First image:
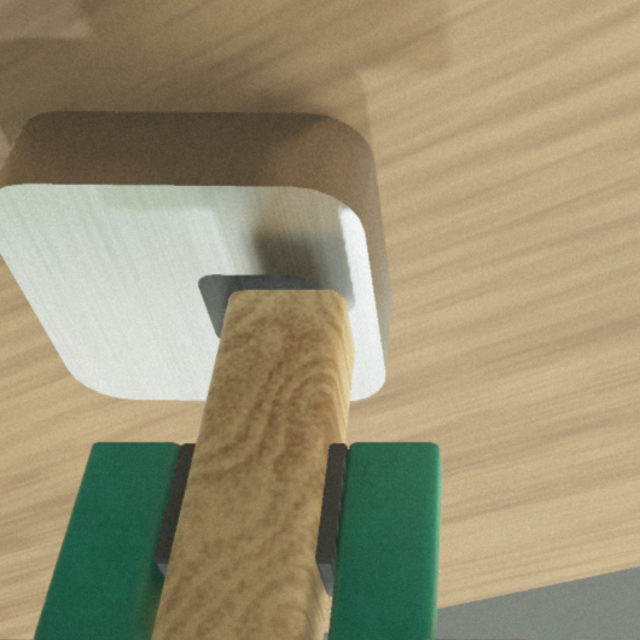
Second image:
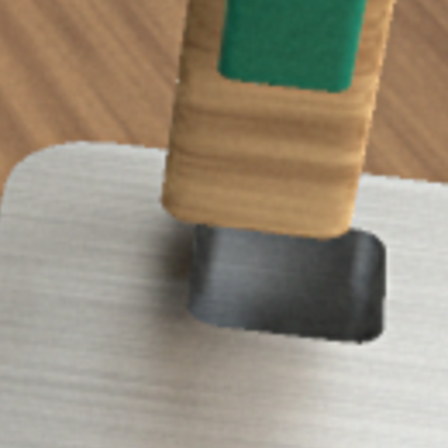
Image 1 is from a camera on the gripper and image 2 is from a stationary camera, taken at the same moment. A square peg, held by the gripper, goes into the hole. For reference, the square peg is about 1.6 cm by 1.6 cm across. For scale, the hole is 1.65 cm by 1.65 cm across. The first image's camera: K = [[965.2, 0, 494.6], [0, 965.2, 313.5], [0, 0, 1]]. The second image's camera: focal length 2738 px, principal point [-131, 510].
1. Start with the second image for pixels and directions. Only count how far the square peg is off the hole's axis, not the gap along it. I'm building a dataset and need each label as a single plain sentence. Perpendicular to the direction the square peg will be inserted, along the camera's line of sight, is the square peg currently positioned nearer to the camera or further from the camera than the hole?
It is positioned further from the camera.
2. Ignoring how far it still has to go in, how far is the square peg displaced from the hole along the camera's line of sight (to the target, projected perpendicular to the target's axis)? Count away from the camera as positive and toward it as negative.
+5.9 mm
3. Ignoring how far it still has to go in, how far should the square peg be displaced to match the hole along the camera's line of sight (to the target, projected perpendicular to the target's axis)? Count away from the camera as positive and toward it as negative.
-5.9 mm
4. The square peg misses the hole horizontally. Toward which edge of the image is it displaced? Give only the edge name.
left
